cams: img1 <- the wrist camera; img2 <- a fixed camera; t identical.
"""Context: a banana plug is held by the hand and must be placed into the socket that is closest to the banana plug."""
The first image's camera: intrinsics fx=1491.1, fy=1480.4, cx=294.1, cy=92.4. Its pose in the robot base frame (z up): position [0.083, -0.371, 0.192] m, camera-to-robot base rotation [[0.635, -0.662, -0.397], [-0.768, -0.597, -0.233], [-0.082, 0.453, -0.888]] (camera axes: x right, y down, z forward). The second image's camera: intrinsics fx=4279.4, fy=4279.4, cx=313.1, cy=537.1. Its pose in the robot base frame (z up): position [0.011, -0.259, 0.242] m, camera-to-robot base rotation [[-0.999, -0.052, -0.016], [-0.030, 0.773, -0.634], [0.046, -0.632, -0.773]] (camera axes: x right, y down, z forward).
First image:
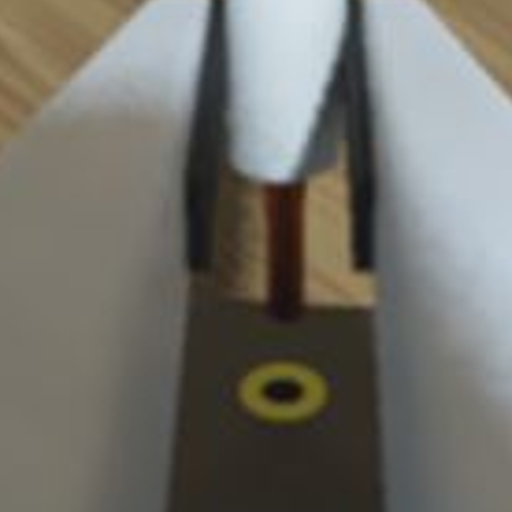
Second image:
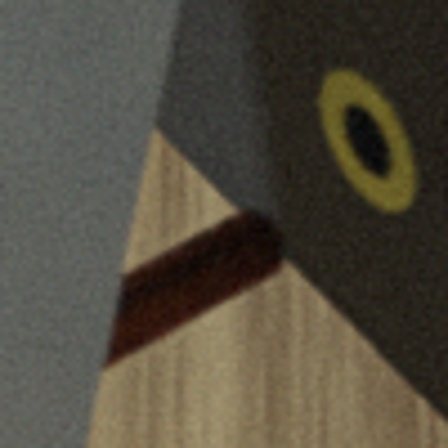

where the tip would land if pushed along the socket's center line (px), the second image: (365, 186)
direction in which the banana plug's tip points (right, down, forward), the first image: [0.00, 0.90, 0.44]
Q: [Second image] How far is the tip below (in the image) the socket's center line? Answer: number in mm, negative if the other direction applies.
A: 2
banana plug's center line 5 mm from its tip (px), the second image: (195, 276)
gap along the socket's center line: 7 mm
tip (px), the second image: (269, 235)
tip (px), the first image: (285, 315)
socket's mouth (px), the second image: (368, 140)
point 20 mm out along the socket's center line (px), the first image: (285, 217)
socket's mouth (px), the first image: (283, 391)
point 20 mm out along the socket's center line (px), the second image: (63, 296)
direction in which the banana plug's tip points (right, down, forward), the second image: [0.79, -0.47, 0.40]
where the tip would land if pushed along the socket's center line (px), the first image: (285, 369)
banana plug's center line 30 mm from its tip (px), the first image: (285, 34)
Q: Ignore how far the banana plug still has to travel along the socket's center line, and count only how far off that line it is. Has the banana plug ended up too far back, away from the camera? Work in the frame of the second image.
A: Yes
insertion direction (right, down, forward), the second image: [0.80, -0.44, 0.41]
